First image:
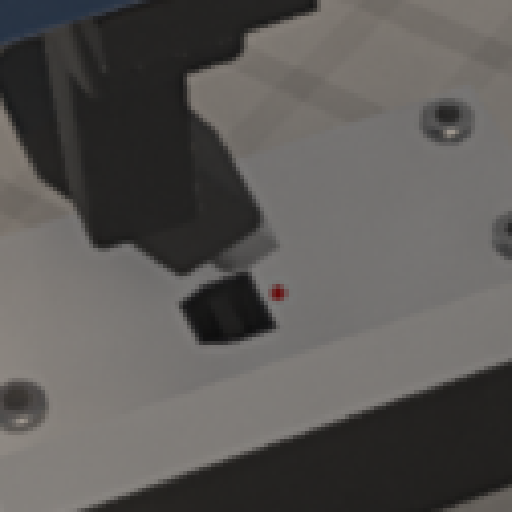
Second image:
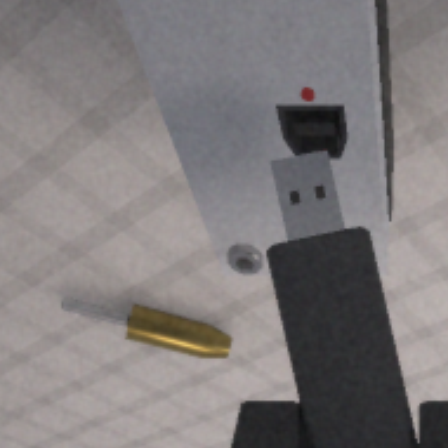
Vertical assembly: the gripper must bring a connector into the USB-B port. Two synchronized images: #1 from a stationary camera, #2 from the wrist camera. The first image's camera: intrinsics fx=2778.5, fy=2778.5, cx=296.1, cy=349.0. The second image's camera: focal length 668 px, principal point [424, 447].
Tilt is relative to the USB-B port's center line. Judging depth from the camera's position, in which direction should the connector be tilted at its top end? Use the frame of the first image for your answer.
Away from the camera's position
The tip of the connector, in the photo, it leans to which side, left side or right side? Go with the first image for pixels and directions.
right
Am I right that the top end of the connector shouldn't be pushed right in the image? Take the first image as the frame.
No
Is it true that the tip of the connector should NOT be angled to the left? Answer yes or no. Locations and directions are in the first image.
no
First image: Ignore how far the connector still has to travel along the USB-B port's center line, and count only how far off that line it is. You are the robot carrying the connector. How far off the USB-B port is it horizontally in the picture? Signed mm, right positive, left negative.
+3 mm
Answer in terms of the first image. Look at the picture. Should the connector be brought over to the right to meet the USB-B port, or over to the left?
left
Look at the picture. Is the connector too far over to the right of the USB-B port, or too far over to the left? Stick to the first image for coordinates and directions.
right
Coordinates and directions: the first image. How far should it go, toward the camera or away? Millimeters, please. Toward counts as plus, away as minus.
+1 mm
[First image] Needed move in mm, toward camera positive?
1 mm
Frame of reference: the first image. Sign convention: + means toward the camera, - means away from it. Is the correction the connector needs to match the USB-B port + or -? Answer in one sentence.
The correction is +.
